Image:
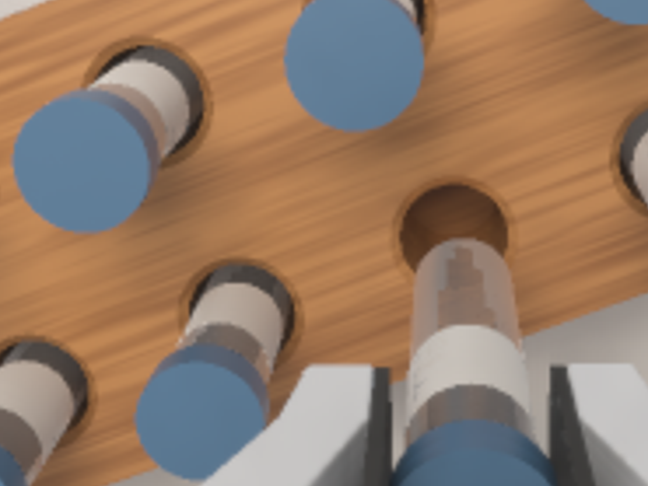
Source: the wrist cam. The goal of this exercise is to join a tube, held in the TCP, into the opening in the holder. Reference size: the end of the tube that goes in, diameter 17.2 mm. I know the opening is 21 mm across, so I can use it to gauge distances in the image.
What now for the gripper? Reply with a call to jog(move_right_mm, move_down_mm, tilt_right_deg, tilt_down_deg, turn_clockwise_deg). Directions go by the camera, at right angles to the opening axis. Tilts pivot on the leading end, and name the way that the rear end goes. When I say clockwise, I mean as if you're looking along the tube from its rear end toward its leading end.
jog(-1.2, -1.3, 0, 0, 0)
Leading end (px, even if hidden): [462, 284]
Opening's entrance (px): [454, 239]
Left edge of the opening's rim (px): [399, 239]
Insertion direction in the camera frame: [0.00, -0.35, 0.94]
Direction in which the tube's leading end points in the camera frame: [0.00, -0.35, 0.94]
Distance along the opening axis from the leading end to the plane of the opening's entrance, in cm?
Hard to tell when looking along the axis: probably 0.60 to 3.70 cm. A look from the side would help.
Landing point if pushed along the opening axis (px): [460, 246]
